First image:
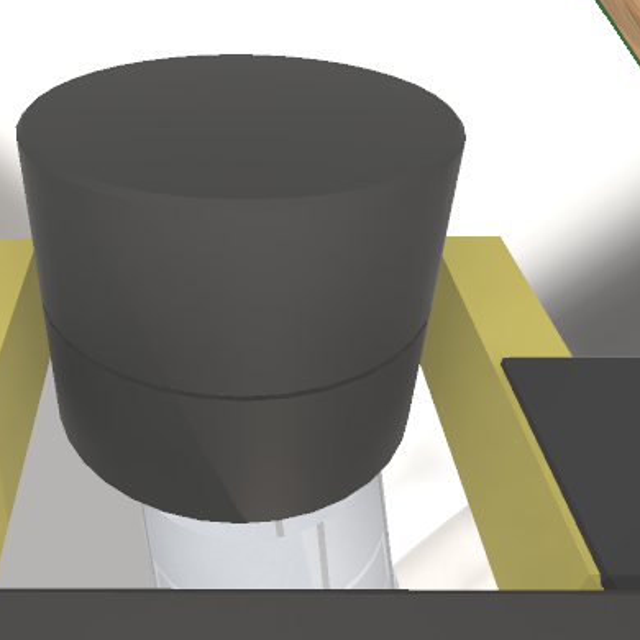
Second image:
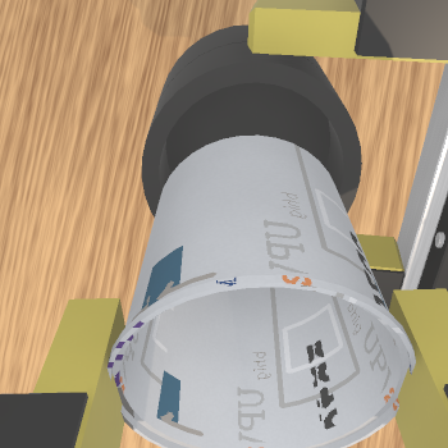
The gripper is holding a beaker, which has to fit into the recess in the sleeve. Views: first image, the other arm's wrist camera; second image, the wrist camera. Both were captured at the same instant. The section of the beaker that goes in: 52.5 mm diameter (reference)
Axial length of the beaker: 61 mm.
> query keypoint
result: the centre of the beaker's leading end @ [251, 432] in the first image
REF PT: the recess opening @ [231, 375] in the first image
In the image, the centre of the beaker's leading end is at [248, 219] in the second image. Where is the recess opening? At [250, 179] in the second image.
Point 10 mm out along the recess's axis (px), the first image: [230, 412]
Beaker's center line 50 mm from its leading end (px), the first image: [272, 575]
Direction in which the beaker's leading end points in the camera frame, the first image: [-0.15, -0.86, -0.49]
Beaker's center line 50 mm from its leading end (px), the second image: [256, 351]
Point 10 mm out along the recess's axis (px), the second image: [252, 193]
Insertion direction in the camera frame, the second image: [0.01, -0.62, 0.79]
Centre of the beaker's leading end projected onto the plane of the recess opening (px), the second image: [245, 193]
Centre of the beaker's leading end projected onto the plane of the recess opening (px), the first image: [254, 371]
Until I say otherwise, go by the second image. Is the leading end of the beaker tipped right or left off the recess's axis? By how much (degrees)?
Right, 1°
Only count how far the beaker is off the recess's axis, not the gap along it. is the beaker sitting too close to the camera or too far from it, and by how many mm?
too far from the camera, 4.4 mm
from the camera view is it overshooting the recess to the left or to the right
to the left
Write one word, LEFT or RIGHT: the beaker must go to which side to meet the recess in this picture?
RIGHT
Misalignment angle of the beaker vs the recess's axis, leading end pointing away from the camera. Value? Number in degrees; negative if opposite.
-8
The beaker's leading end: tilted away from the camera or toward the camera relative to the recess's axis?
Toward
